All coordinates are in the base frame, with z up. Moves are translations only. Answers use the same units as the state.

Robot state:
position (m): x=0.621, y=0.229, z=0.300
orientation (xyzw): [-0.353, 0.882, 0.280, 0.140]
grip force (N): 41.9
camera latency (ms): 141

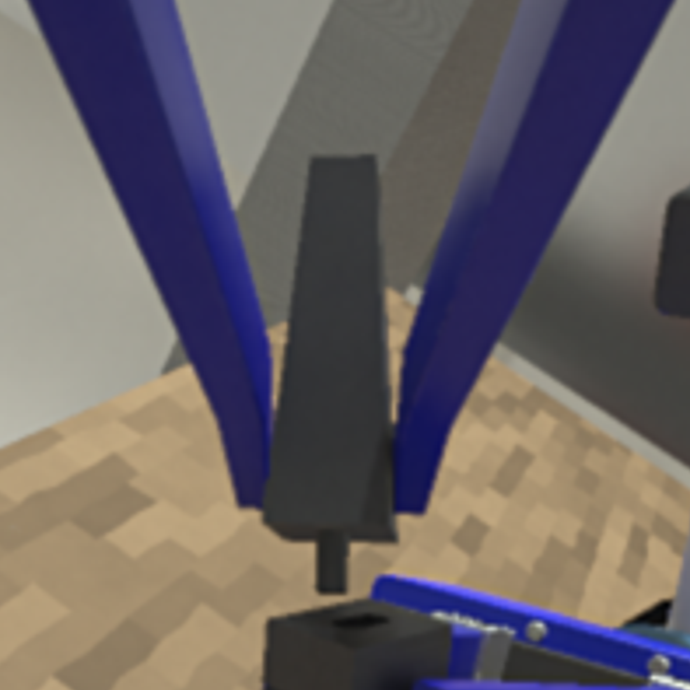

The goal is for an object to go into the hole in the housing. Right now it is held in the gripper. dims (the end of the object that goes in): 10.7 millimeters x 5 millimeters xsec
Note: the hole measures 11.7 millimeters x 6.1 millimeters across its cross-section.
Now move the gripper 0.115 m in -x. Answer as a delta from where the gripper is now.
x=-0.115, y=0.000, z=0.000
